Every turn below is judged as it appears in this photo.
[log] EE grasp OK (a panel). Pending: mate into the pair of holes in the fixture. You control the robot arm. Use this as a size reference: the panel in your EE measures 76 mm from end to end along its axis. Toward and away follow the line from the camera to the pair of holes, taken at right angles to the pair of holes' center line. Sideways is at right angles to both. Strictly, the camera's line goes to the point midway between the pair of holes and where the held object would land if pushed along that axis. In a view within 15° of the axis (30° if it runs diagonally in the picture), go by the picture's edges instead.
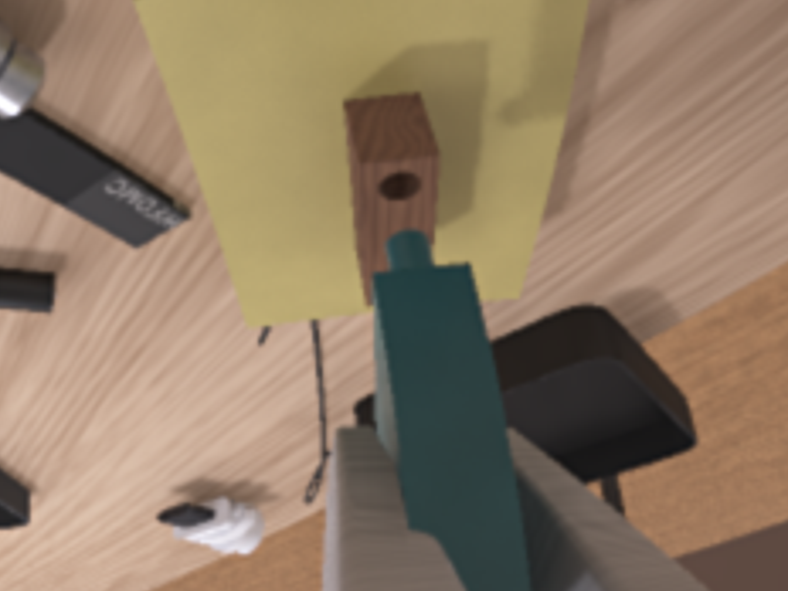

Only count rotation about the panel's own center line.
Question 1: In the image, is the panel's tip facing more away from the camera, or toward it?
Away
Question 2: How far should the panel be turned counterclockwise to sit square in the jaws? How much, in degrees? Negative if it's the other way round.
-17
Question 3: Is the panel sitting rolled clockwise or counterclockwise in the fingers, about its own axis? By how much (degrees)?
17° counterclockwise
